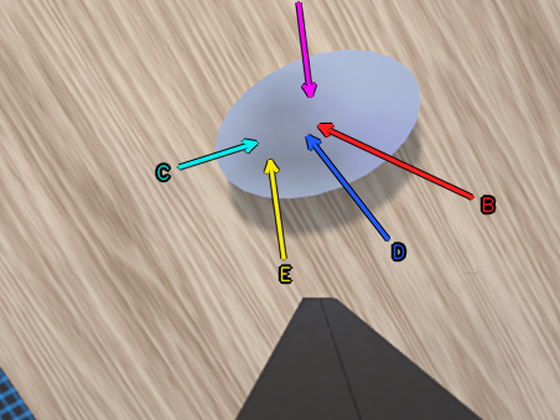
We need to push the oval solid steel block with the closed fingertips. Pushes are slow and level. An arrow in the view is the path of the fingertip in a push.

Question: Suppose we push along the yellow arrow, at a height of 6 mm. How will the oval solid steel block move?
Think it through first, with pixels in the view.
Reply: The push goes from (283, 257) to (270, 161).
In the view, it goes mostly up.
The center of mass is at (315, 124).
The push's line passes left of the center of mass.
Pushing up, left of the center of mass, turns it clockwise.
Answer: It slides, and turns clockwise by about 15° (seen from above).
